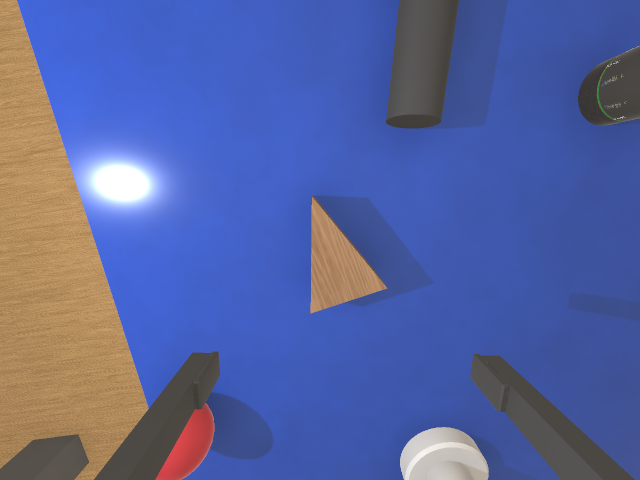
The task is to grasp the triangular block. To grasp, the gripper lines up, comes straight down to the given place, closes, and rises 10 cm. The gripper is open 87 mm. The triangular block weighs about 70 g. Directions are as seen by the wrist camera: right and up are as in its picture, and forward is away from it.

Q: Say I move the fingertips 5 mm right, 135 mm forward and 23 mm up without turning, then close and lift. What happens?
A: It's held firmly, and lifts cleanly.

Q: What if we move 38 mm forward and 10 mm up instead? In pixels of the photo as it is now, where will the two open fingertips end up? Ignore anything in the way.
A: (250, 305) and (426, 307)

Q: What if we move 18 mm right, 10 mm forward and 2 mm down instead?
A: (277, 354) and (502, 356)

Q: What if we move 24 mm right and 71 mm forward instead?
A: (303, 308) and (442, 309)
